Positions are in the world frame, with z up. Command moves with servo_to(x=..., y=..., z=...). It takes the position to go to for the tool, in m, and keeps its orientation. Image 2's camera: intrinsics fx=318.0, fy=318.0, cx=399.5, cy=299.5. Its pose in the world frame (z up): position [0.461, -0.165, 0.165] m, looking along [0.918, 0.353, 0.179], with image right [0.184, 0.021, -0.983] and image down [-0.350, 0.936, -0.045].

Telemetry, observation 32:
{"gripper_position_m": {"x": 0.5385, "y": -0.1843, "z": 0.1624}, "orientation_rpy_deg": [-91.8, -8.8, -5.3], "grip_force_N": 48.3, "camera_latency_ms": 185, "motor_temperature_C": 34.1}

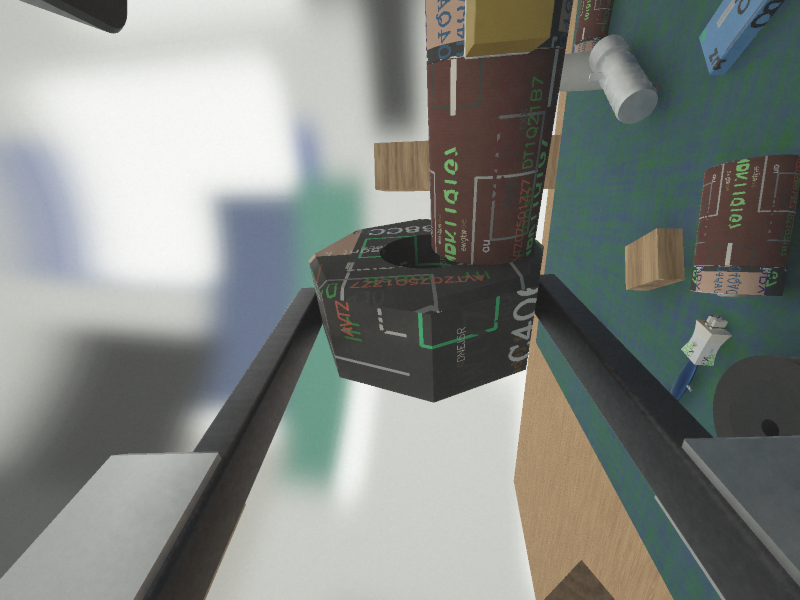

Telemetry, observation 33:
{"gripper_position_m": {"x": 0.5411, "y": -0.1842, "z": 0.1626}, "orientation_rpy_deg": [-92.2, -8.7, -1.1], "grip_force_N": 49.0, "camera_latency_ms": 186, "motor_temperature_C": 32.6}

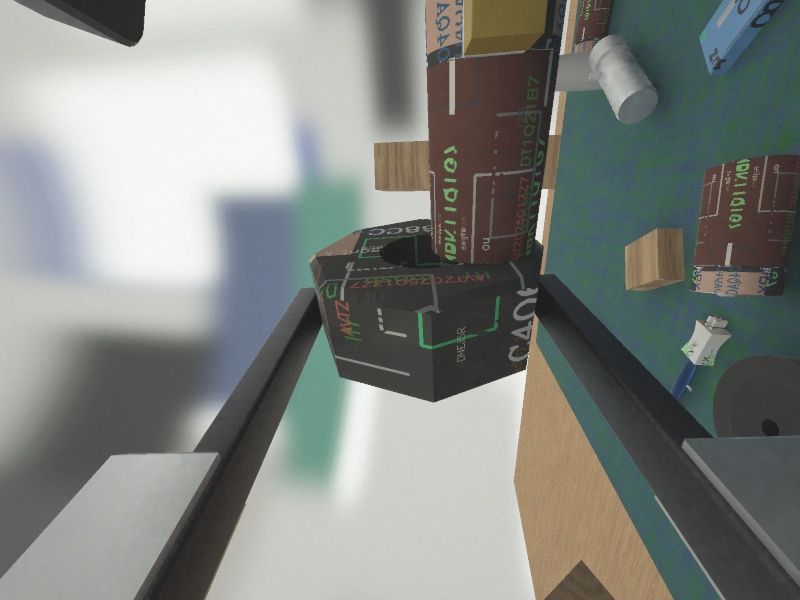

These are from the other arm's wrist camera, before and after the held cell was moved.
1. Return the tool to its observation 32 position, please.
servo_to(x=0.5385, y=-0.1843, z=0.1624)
